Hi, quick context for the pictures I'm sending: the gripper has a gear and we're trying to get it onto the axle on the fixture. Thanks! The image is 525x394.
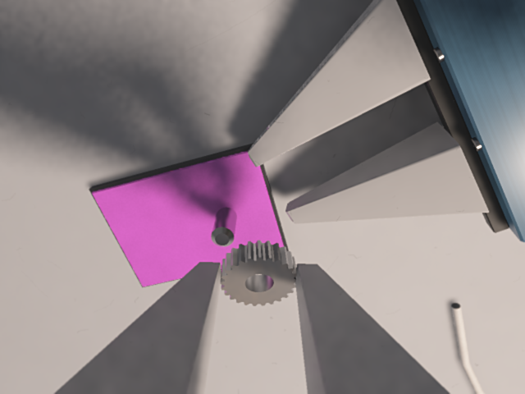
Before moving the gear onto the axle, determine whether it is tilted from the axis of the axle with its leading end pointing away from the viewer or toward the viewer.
Toward

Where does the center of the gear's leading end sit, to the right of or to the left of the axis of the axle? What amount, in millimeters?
15.8 mm right

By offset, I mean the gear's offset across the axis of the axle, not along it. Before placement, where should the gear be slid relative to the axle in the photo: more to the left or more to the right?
It should be slid more to the left.
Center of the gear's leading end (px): [258, 266]
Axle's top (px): [222, 239]
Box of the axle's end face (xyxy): [215, 233, 229, 245]
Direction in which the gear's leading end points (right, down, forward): [-0.05, -0.62, 0.78]
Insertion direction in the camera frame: [0.00, -0.44, 0.90]
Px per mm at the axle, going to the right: 2.3
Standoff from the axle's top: 17.7 mm
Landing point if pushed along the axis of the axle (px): [258, 240]
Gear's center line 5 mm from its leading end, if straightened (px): [258, 274]
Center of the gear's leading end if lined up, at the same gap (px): [217, 264]
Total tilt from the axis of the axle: 13 deg
